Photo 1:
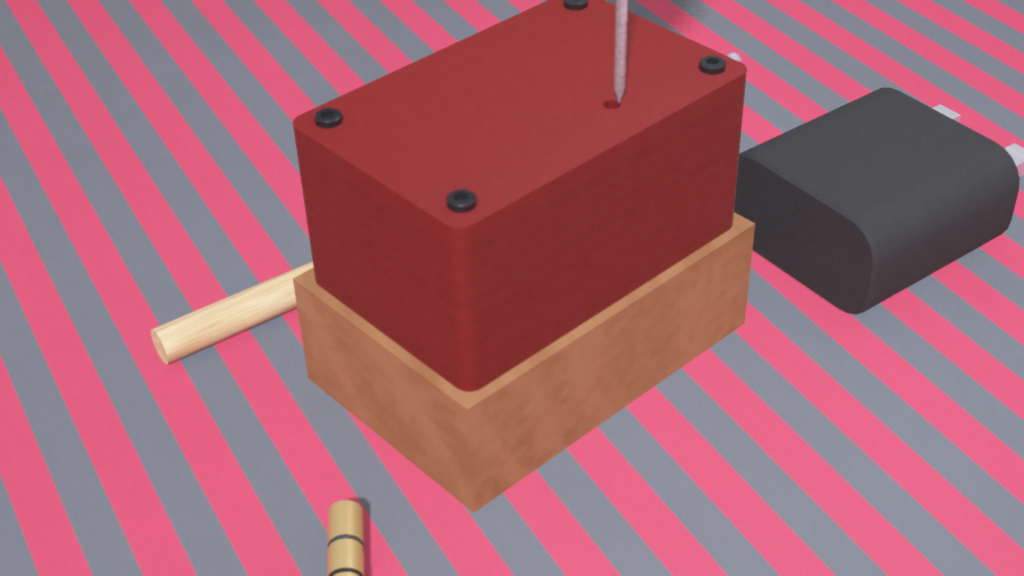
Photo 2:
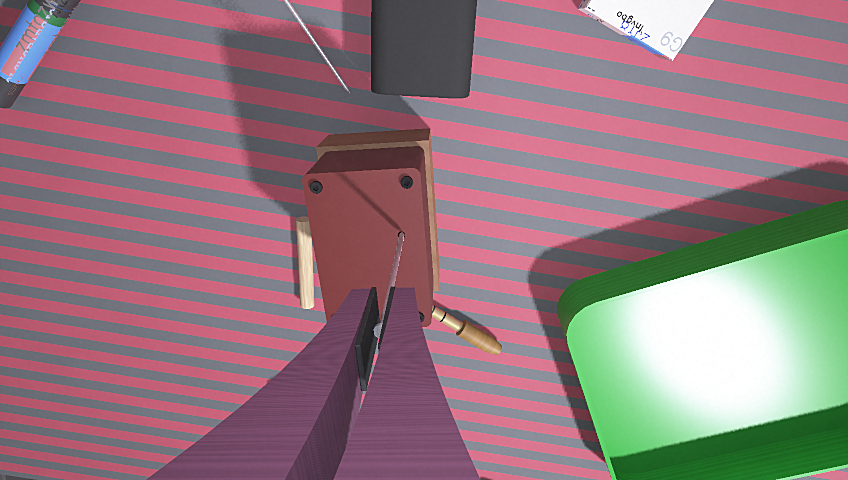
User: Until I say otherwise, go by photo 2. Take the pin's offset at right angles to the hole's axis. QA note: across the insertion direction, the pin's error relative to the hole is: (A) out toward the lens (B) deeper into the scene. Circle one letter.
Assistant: A

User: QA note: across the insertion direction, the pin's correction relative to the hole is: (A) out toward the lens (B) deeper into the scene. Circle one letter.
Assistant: B

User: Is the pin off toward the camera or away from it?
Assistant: toward
